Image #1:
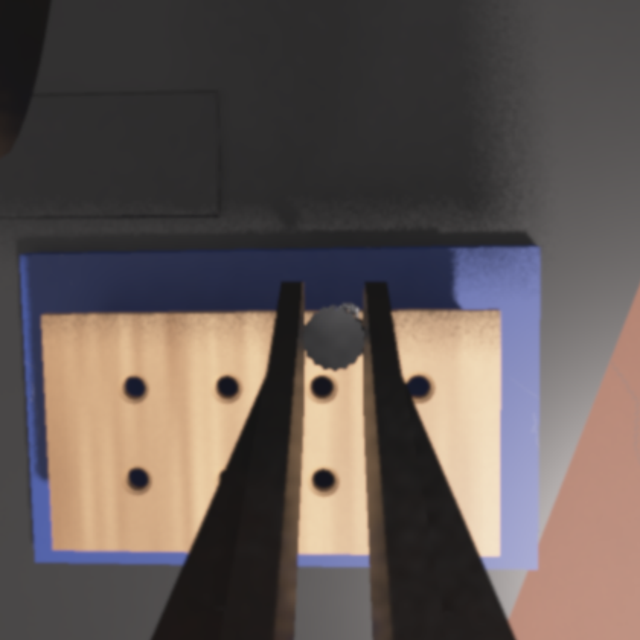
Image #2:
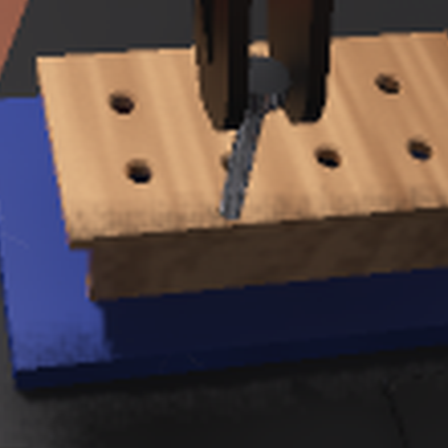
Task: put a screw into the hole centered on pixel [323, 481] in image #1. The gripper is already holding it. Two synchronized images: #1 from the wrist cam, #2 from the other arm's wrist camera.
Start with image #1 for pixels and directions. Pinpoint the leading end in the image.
(348, 314)
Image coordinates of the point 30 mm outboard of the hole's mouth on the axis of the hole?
(312, 559)
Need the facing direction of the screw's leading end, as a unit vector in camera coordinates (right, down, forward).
[0.16, -0.11, 0.98]
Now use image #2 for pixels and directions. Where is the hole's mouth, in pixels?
(214, 95)
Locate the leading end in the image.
(229, 212)
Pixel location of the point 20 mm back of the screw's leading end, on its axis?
(257, 93)
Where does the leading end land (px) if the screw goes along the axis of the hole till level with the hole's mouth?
(227, 226)
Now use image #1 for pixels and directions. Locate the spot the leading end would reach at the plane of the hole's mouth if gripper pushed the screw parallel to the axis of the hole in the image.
(348, 311)
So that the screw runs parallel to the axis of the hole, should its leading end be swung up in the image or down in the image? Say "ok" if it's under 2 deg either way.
ok
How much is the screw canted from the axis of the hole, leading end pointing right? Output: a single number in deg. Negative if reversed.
3
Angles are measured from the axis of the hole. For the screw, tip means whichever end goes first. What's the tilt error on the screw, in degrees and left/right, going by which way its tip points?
3° right
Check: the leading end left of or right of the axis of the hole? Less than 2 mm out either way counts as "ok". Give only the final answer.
Right
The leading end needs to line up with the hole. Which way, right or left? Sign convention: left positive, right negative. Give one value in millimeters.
3.2
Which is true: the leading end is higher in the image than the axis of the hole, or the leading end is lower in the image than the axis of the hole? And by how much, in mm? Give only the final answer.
Higher, 23.6 mm
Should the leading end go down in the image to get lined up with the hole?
Yes
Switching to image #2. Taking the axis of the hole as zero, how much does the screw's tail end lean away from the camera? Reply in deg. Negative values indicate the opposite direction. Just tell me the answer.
0
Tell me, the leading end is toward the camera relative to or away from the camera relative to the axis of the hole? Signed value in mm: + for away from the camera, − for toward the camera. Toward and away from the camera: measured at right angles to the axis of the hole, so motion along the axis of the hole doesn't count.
-23.4
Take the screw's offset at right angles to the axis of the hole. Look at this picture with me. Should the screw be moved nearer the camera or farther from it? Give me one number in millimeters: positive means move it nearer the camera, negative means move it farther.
-23.4 mm
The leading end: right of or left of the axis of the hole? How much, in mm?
Right, 4.2 mm
